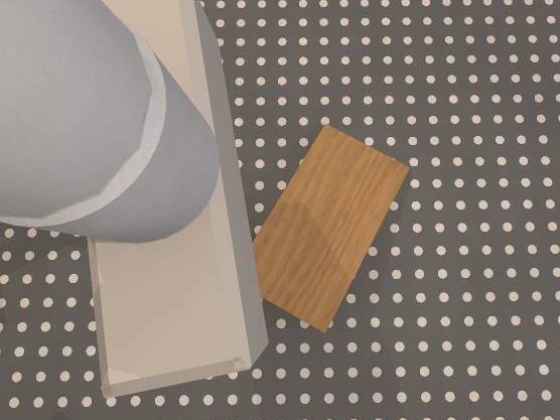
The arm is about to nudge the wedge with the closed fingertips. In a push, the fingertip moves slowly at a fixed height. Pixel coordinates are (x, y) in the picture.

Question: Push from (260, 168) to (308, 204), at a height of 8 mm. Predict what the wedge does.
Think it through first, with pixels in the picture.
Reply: In the picture, it goes mostly right.
The center of mass is at (313, 241).
The push's line passes above the center of mass.
Pushing right, above the center of mass, turns it clockwise.
Answer: It slides, and turns clockwise by about 20° (seen from above).
